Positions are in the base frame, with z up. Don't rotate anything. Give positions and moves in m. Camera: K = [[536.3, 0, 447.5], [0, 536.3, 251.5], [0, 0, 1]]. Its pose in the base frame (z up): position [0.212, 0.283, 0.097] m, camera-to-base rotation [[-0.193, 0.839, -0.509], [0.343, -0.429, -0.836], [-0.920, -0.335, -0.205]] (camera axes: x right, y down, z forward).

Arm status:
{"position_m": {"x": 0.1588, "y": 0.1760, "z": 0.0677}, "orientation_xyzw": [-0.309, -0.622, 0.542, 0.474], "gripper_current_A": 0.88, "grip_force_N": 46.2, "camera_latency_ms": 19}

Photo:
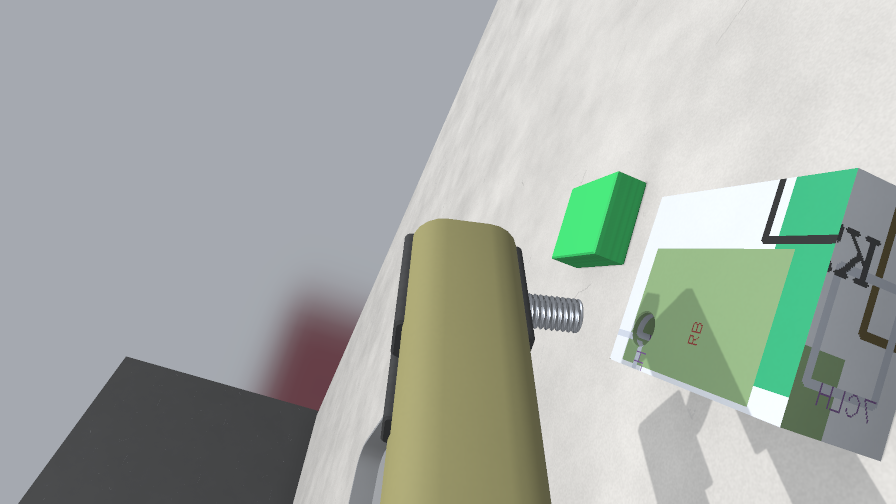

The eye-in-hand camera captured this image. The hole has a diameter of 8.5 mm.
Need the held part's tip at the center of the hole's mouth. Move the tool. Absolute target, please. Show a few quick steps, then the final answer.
Now at {"x": 0.1588, "y": 0.1760, "z": 0.0677}
Move by {"x": -0.0041, "y": -0.0025, "z": -0.0192}
x: 0.1588 - 0.0041 = 0.1547
y: 0.1760 - 0.0025 = 0.1735
z: 0.0677 - 0.0192 = 0.0485
=> {"x": 0.1547, "y": 0.1735, "z": 0.0485}

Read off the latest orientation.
[-0.309, -0.622, 0.542, 0.474]
